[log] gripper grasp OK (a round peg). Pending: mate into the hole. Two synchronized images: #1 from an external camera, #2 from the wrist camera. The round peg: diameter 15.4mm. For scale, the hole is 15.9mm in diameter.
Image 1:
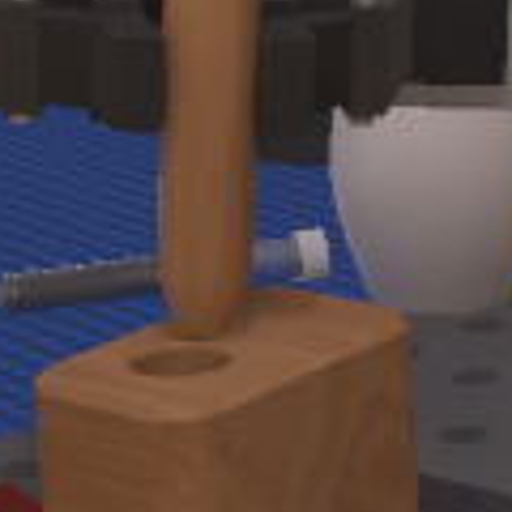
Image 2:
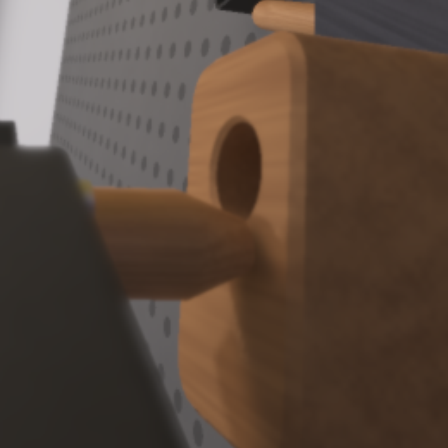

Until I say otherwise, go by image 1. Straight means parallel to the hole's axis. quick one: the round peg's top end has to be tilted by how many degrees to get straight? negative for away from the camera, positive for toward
+4.1°
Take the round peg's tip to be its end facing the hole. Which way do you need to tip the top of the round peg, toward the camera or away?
toward
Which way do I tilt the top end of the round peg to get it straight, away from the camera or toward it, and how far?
Toward the camera, 4.1 degrees
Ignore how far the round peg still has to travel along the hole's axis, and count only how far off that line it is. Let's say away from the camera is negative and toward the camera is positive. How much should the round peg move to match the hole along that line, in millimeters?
+11.3 mm
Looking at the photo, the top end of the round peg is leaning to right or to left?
right
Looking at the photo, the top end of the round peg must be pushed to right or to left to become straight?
left
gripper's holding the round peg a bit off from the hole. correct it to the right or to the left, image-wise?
to the left
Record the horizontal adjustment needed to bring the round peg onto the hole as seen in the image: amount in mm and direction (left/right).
3.9 mm left
